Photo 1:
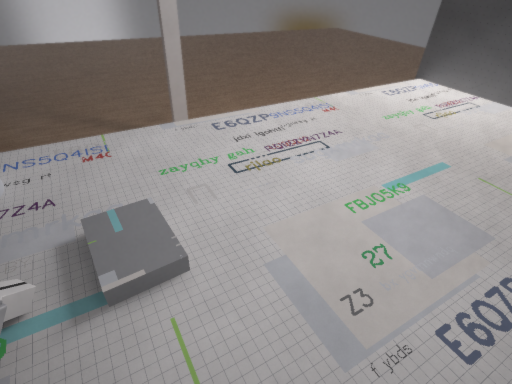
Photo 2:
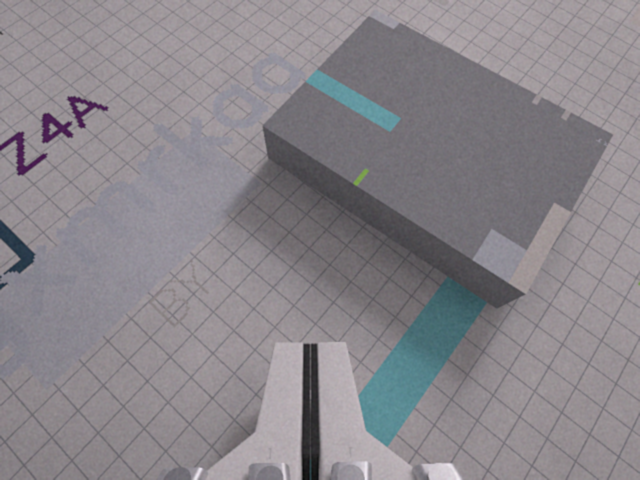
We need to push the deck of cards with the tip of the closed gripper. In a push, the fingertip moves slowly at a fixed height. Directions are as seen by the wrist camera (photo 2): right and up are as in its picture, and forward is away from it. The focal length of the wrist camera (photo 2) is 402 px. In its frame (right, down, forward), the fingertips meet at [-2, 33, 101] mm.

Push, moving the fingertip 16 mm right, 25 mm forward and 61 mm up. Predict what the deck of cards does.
It slides, and turns clockwise by about 25° (seen from above).

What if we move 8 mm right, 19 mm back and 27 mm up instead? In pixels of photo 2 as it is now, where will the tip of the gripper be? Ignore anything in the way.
[346, 268]
